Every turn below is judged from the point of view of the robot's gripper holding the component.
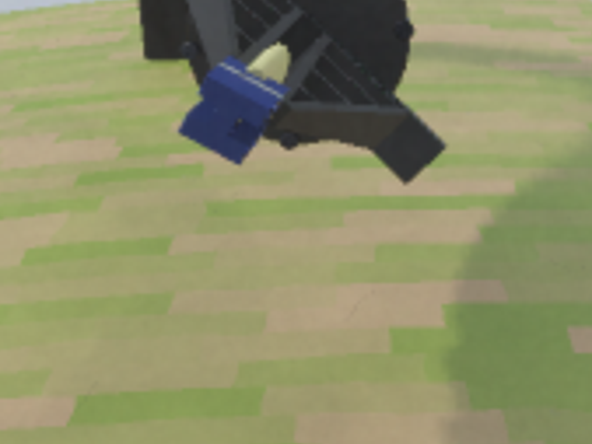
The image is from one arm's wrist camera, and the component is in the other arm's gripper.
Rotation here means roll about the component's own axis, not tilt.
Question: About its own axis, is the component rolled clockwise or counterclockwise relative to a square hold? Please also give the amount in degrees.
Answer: 15 degrees clockwise
